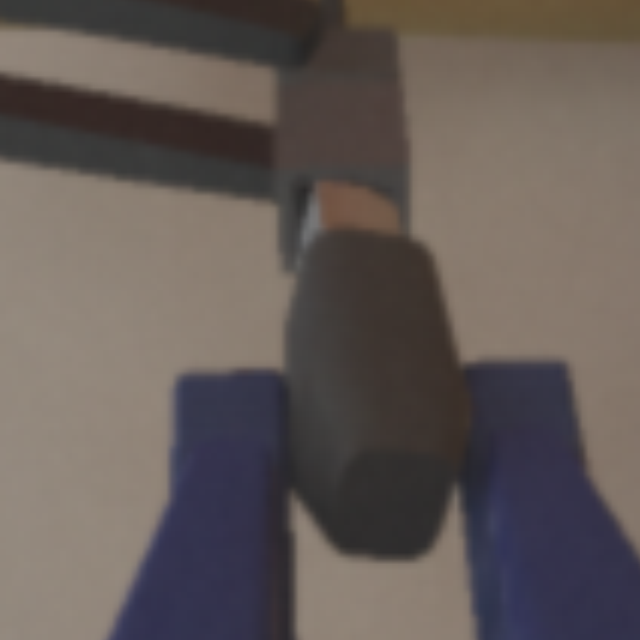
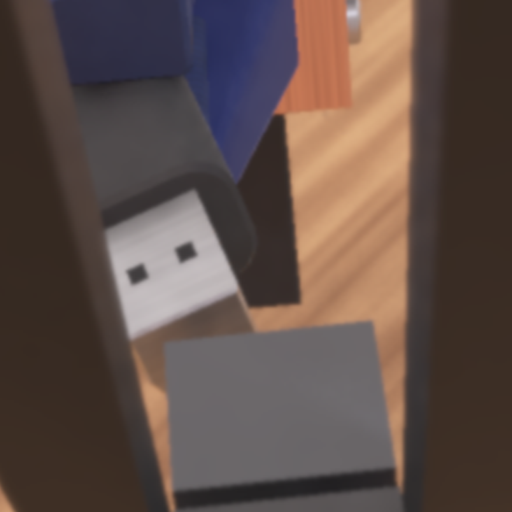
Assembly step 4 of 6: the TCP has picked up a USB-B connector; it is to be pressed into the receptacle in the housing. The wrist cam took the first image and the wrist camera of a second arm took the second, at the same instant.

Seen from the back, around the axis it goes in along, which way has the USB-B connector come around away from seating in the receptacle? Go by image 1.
Clockwise

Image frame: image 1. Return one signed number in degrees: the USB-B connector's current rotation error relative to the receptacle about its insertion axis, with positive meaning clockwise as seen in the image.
14.0

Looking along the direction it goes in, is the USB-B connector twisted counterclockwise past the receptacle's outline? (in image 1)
No.

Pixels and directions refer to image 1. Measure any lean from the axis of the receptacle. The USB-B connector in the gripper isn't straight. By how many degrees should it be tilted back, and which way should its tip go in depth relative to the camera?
11.6°, tip toward the camera

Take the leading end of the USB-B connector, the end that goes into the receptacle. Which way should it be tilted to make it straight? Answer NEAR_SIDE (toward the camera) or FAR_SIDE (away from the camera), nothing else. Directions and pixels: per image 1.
NEAR_SIDE

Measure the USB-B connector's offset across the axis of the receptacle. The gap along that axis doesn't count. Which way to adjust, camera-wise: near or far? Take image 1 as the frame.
Far.

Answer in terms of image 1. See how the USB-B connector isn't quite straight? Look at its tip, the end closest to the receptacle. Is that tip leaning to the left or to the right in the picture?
Left

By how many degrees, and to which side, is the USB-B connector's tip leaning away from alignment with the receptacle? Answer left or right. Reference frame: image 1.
2.7 degrees, left

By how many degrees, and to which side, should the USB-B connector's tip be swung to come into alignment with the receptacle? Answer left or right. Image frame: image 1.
2.7 degrees, right
